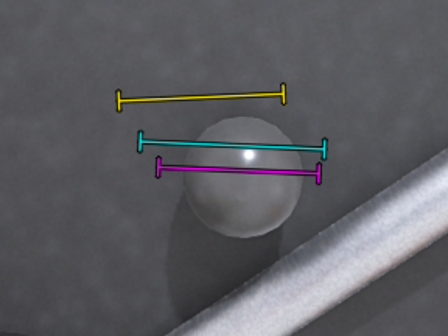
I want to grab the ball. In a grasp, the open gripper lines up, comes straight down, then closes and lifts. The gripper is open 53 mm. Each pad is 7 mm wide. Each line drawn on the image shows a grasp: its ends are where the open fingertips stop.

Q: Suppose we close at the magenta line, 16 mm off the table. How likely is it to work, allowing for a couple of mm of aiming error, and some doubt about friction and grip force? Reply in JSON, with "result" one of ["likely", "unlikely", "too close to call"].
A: {"result": "likely"}
